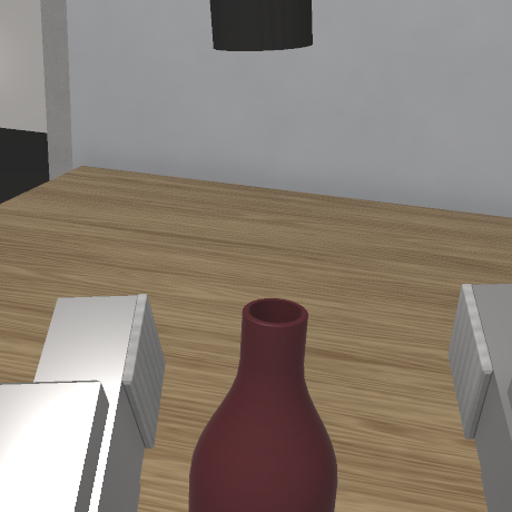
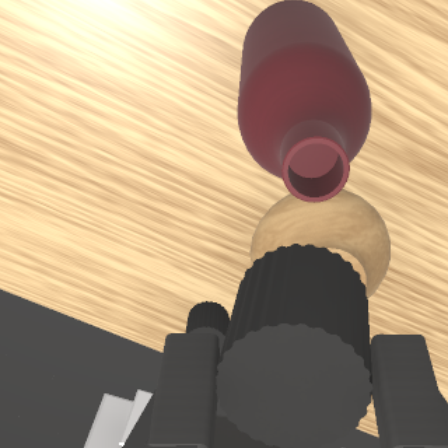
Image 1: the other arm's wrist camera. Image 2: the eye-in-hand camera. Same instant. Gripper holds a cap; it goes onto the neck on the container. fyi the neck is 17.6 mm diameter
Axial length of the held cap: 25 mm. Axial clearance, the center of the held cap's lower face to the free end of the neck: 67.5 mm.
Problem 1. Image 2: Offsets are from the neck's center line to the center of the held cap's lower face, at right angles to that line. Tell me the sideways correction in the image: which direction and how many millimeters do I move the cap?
Right, 7.1 mm

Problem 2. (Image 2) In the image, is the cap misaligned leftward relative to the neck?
Yes

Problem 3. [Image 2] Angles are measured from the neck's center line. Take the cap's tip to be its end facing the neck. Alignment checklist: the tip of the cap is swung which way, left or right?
right

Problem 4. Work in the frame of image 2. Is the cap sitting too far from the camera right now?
No

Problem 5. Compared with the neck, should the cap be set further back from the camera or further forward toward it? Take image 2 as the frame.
Further back

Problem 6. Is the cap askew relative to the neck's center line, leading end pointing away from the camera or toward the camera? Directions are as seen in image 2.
Away

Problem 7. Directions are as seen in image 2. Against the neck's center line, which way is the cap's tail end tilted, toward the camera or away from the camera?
Toward

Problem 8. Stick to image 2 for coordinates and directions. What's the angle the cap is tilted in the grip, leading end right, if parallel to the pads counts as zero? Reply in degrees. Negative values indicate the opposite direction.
5
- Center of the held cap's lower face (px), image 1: [263, 46]
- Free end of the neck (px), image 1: [275, 311]
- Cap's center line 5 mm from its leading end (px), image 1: [261, 23]
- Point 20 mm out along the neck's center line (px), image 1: [280, 240]
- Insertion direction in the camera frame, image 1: [-0.07, 0.93, 0.36]
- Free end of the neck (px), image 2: [315, 171]
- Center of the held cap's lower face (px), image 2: [302, 303]
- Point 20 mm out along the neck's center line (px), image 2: [321, 201]
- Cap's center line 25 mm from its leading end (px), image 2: [292, 388]
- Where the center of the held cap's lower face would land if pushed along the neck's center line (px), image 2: [287, 168]
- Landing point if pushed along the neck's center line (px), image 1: [248, 311]
